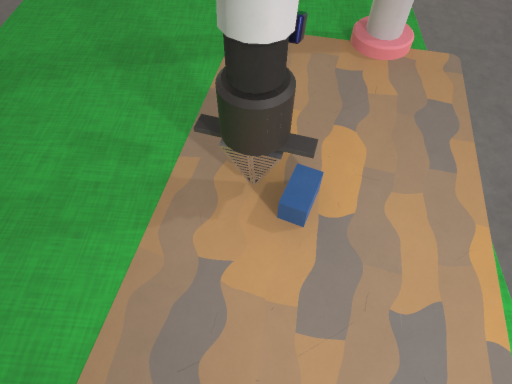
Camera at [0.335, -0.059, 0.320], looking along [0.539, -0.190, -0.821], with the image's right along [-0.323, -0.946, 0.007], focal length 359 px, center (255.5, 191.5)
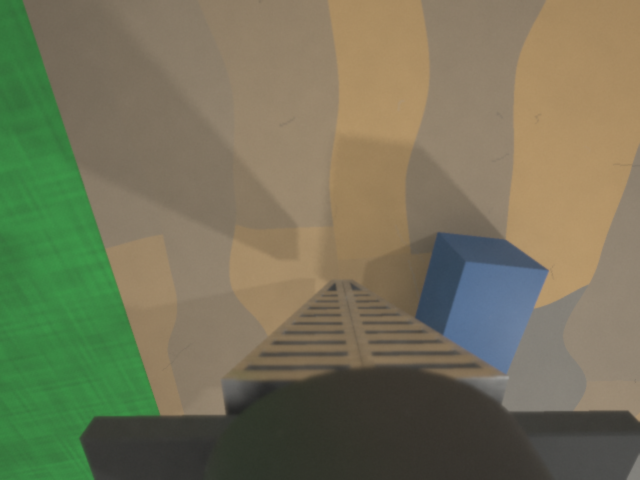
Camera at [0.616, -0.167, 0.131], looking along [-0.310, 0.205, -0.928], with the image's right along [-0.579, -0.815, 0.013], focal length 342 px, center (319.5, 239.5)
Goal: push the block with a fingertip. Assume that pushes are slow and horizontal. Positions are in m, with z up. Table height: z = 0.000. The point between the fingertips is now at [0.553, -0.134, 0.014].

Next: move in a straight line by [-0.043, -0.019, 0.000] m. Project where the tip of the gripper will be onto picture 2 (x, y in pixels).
[435, 344]

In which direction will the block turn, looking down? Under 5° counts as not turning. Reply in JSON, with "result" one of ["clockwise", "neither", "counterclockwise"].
{"result": "counterclockwise"}

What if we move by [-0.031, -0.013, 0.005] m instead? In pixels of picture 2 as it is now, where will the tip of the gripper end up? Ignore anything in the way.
[413, 340]

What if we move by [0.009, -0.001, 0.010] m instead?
[332, 292]
